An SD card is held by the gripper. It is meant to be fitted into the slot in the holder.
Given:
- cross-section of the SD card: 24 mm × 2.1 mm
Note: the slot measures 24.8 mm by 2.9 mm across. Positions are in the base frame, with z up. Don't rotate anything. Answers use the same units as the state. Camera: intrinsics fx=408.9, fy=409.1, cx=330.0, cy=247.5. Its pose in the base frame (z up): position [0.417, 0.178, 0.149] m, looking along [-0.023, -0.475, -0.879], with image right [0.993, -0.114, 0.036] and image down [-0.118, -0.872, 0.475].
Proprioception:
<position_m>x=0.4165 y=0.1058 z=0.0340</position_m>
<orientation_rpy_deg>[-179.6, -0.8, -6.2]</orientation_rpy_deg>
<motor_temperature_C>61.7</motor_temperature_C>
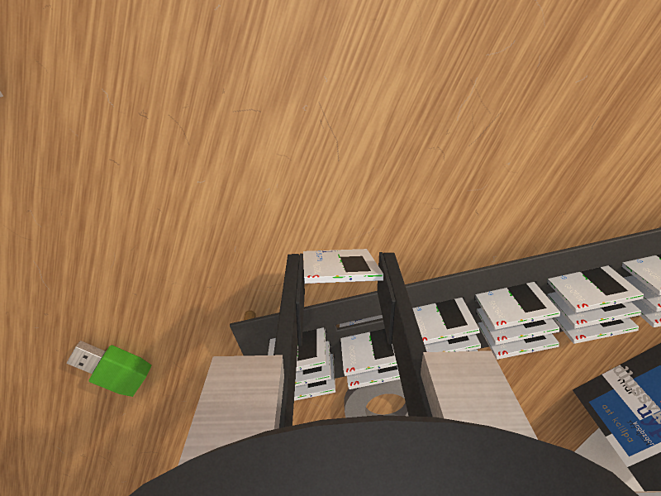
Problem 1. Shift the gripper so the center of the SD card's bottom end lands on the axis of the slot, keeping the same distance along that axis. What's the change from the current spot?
x=0.0088 y=-0.0361 z=0.0000
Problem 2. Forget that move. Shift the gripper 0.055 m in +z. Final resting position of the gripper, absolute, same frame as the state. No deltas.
x=0.4165 y=0.1058 z=0.0890
